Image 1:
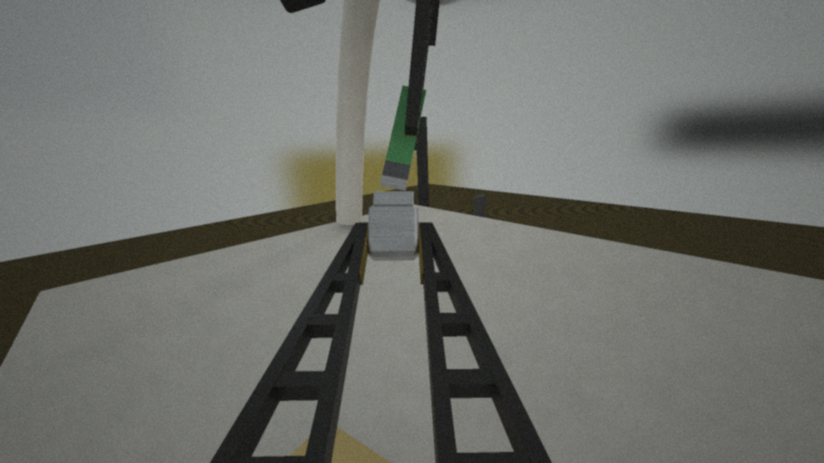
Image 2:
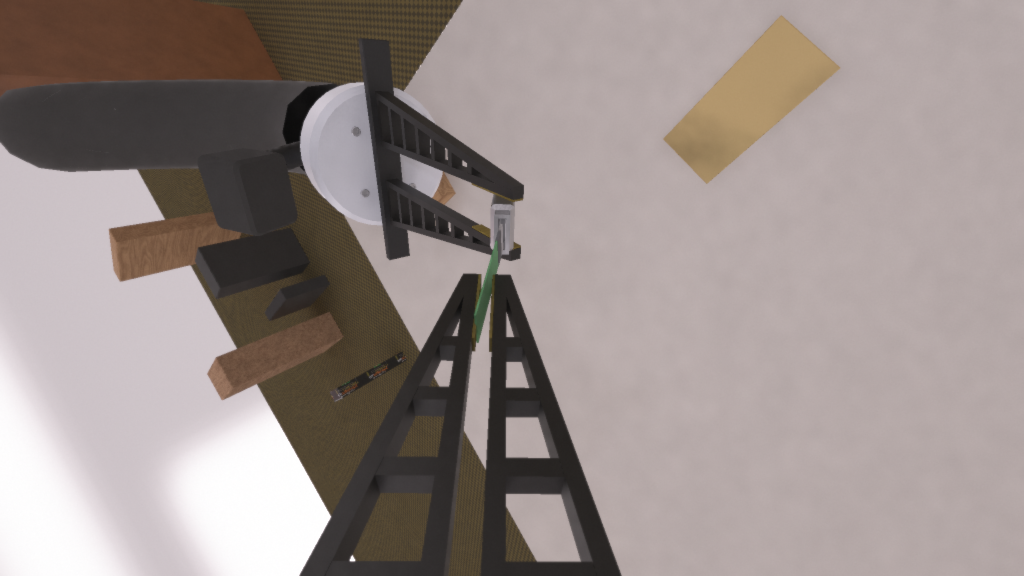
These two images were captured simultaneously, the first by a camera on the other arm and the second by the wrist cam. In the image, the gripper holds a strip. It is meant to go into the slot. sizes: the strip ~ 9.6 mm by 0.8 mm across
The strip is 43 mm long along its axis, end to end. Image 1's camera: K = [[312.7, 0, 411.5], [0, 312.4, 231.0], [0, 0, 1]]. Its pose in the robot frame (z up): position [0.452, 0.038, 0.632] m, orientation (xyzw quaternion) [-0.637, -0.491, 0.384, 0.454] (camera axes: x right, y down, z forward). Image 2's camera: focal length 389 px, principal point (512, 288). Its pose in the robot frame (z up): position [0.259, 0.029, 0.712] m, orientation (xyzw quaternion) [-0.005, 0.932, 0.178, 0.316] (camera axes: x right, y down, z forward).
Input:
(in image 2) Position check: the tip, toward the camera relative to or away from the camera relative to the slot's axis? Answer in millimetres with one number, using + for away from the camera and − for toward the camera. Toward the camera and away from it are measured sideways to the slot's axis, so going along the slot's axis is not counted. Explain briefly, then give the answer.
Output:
Image 2: tip at (501, 236), slot at (501, 235)
Image 1: tip at (392, 188), slot at (393, 194)
Let g be the gap along the axis, d the offset away from image 2's camera, and s the offset to the right in image 2
s ≈ 0.1 mm
In image 2 it looks 0.5 mm out along the axis: 0.36 g + 0.93 d = 0.5
In image 1 it looks 2.4 mm out along the axis: 0.9 g + 0.04 d - 0.43 s = 2.4
Solving: g = 2.7 mm, d = -0.5 mm
=> -0.5
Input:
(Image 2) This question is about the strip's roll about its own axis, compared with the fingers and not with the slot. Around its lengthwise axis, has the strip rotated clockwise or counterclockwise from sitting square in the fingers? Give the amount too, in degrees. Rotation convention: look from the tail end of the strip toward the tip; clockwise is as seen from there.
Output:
3° counterclockwise
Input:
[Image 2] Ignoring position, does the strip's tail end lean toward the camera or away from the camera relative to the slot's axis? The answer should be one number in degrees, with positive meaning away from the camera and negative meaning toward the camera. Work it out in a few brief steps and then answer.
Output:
Tip at (501, 236)
30 mm back along its center line: (485, 296)
If it were straight, that would be at (498, 278)
The difference has a component of 20.2 px away from the camera
At about 3.3 px/mm, that's 20.2 / 3.3 = 6.1 mm
Its tail end leans asin(6.1 / 30) = 12° that way, so its tip points toward the camera
=> 12
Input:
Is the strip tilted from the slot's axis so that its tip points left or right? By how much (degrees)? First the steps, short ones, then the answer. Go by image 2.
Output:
Tip at (501, 236)
30 mm back along its center line: (485, 296)
If it were straight, that would be at (498, 278)
The difference has a component of 11.6 px left
At about 3.77 px/mm, that's 11.6 / 3.77 = 3.1 mm
Its tail end leans asin(3.1 / 30) = 6° that way, so its tip points right
=> 6° right
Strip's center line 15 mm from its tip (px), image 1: (400, 151)
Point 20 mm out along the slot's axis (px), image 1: (394, 147)
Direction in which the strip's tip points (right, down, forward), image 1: [-0.19, 0.96, -0.21]
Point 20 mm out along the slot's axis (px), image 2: (499, 259)
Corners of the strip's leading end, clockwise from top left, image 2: (500, 223), (502, 223), (503, 248), (501, 248)
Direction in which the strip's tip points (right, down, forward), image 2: [0.13, -0.64, 0.76]
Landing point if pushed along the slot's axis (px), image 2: (502, 233)
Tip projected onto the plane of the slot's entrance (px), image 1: (392, 194)
